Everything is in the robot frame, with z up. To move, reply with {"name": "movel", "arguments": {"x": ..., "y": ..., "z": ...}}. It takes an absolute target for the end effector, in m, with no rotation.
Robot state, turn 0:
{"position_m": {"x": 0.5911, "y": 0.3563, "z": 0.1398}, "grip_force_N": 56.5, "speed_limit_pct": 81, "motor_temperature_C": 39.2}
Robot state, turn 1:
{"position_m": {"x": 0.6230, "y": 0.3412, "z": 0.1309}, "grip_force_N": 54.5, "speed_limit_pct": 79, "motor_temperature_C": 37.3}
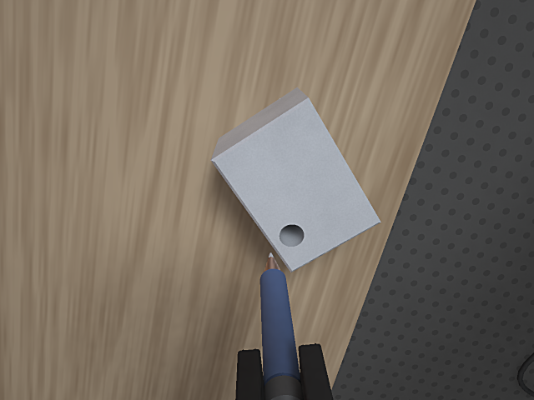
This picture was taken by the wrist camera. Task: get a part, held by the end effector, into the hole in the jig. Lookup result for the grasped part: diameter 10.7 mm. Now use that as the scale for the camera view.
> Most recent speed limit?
79%
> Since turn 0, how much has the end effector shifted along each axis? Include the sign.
{"x": 0.0319, "y": -0.0151, "z": -0.0089}
